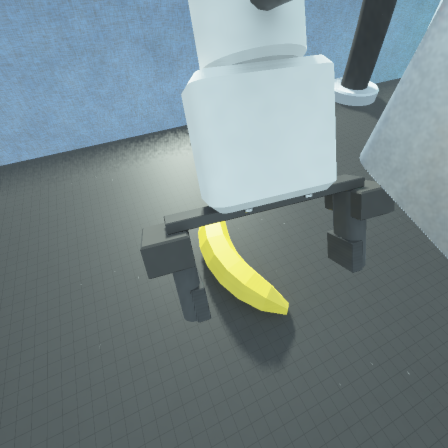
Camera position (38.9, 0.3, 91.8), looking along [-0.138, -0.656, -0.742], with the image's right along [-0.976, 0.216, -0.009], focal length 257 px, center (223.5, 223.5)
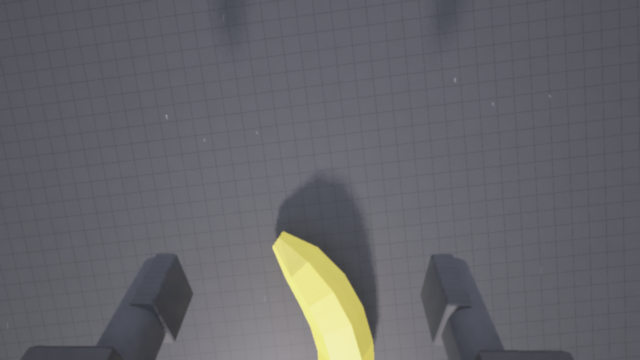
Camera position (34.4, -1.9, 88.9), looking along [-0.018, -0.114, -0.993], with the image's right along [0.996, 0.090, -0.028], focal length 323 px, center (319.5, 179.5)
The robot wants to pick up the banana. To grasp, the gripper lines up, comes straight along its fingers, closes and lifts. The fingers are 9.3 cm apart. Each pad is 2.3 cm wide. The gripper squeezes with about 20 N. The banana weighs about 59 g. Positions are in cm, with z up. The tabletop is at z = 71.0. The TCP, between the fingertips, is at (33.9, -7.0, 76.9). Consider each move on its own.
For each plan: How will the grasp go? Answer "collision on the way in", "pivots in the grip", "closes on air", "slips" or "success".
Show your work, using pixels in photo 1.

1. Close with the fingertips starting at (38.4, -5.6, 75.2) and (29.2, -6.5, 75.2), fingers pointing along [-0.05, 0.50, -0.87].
Open fingertips: (213, 332) and (339, 290)
Their height above the table: 4.2 cm
Way in: clear.
Between the pads: nothing. They close 2.3 cm to the side of it.
Answer: closes on air

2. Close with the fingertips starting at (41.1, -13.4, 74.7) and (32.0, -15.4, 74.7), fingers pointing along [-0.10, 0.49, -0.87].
Open fingertips: (164, 247) and (261, 213)
Their height above the table: 3.7 cm
Way in: clear.
Between the pads: nothing. They close 0.6 cm short of it.
Answer: closes on air

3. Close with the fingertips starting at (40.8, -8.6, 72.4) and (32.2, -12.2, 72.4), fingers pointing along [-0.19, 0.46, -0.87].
Open fingertips: (177, 313) and (267, 255)
Their height above the table: 1.4 cm
Way in: clear.
The fingers overlap it by 2.1 cm from their tips.
Width at the pads: 3.1 cm
Once gripped, the pads press on it about 5° from head-on.
Weight: about 59 g
Center of mass: (228, 257)
The pads can hold that.
Answer: success

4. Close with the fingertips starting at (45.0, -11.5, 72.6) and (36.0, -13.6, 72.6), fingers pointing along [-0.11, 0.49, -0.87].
Open fingertips: (121, 289) and (224, 249)
Their height above the table: 1.6 cm
Way in: a finger hits the banana at (216, 227).
Answer: collision on the way in

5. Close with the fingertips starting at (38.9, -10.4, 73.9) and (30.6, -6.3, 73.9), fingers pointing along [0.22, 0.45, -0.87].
Open fingertips: (195, 278) and (317, 305)
Their height above the table: 2.9 cm
Way in: clear.
The fingers overlap it by 0.4 cm from their tips.
They meet a corner or a slope.
That's too steep for friction to hold.
Answer: slips
